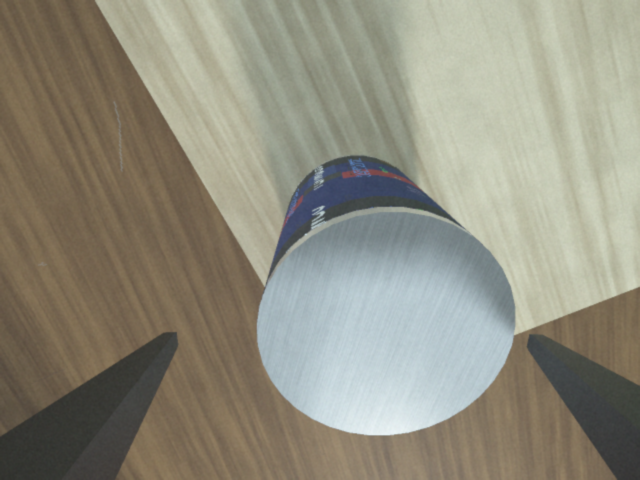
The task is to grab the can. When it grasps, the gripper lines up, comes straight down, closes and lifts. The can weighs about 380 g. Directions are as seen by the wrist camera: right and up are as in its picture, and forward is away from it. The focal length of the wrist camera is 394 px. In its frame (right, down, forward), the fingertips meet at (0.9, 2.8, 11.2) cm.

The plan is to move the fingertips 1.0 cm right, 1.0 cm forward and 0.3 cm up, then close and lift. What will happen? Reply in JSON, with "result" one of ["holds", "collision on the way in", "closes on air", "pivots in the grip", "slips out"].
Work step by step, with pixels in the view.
Open fingertips: (221, 320) and (543, 322)
Their height above the table: 10.1 cm
Way in: clear.
The fingers overlap it by 0.9 cm from their tips.
Width at the pads: 7.3 cm
Once gripped, the pads press on it head-on.
Weight: about 380 g
Center of mass: (364, 261), 0.1 cm horizontally from the middle of where it's gripped
The pads can hold that.
Answer: {"result": "holds"}
